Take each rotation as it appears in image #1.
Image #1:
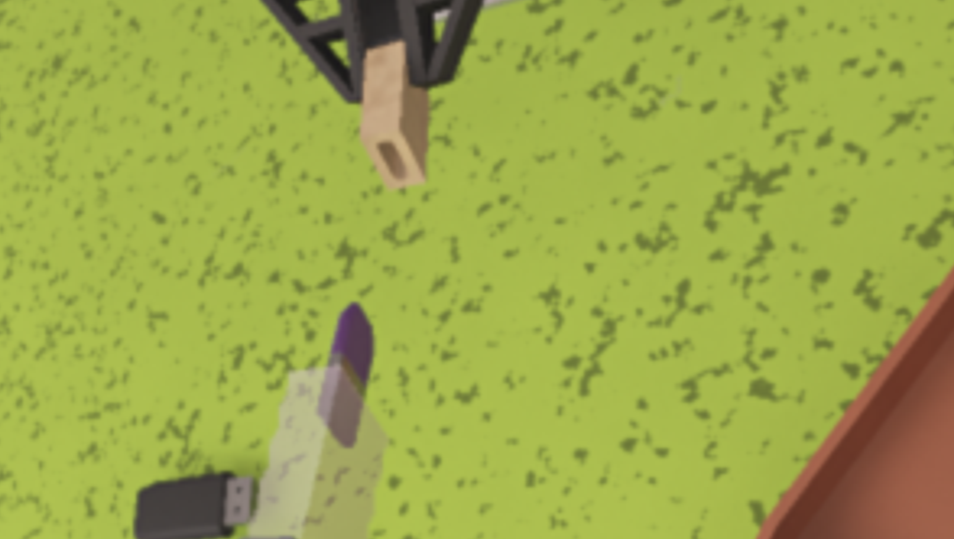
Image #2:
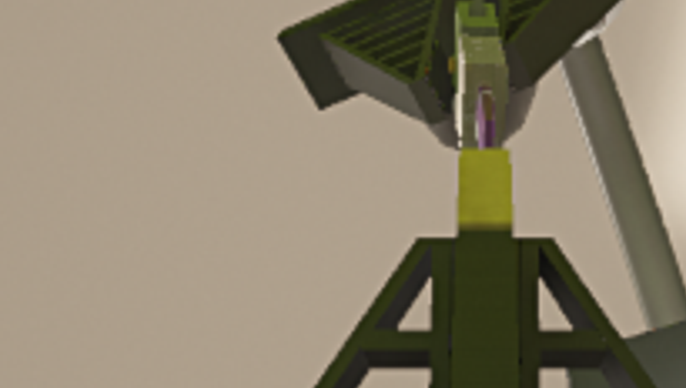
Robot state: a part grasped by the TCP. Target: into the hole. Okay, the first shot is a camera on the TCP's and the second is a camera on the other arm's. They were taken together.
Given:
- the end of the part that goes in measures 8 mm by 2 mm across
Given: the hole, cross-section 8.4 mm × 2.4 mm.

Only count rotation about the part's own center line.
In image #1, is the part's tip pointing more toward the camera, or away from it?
away
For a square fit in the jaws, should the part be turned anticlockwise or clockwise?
clockwise
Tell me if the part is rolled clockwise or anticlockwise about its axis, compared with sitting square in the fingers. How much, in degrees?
27° anticlockwise
